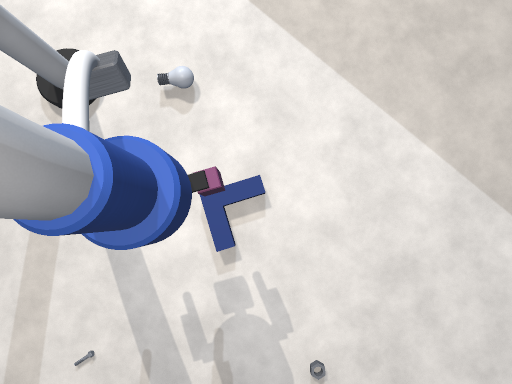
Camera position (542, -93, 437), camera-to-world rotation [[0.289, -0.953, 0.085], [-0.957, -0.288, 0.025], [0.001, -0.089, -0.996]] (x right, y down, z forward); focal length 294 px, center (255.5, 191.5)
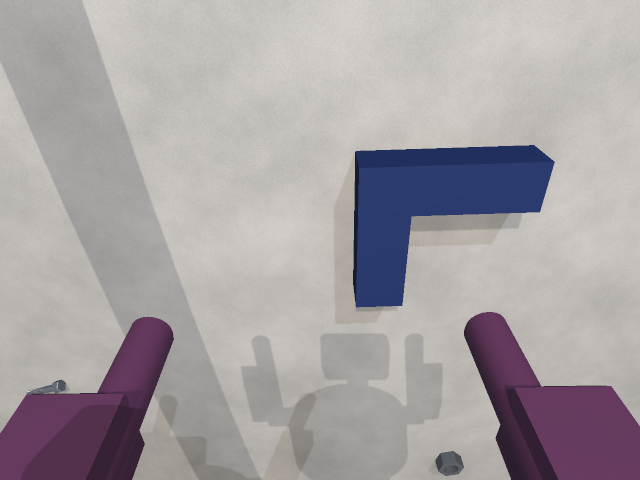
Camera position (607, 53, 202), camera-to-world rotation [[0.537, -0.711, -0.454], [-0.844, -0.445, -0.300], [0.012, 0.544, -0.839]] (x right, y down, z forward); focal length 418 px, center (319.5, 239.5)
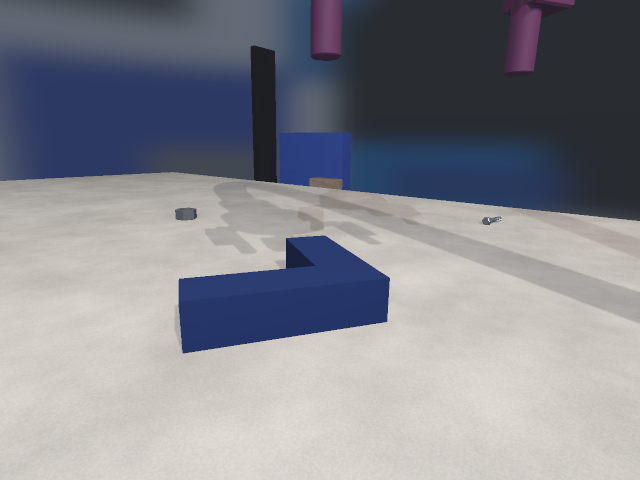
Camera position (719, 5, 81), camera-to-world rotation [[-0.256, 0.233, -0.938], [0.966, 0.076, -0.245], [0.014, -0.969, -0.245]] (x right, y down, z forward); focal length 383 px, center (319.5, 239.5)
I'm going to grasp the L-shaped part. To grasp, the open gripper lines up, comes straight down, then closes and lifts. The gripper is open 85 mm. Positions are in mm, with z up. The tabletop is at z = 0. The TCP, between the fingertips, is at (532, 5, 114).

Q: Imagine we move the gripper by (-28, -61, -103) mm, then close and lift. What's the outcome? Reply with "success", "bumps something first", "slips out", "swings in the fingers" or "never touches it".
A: success

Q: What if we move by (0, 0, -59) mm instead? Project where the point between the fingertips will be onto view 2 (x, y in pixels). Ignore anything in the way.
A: (317, 225)

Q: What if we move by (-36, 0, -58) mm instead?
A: (274, 285)

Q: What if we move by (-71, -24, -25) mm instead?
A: (278, 408)

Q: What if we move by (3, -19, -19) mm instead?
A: (369, 304)
